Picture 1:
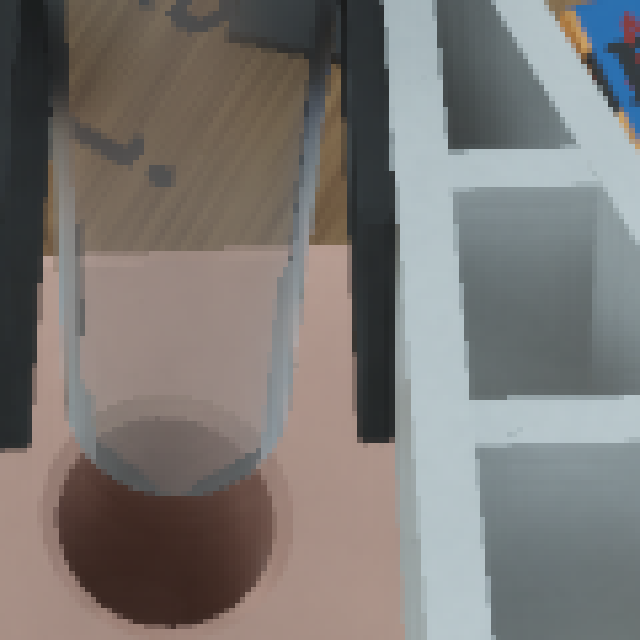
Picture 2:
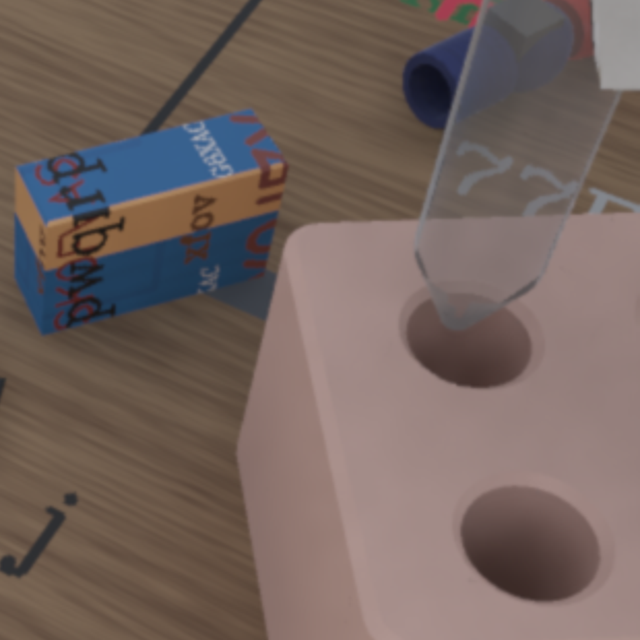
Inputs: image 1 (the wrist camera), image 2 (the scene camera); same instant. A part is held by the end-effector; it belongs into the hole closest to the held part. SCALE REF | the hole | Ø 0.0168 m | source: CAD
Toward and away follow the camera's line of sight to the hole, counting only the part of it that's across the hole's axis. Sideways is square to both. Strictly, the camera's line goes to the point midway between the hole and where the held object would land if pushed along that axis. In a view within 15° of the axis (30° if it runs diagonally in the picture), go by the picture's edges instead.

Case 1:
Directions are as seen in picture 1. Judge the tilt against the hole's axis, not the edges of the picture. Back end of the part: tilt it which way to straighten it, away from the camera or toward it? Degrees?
Toward the camera, 2°
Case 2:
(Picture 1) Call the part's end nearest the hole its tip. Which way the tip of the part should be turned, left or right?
It should be turned to the left.
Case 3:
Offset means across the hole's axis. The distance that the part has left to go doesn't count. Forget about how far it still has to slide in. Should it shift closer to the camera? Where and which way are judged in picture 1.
Yes
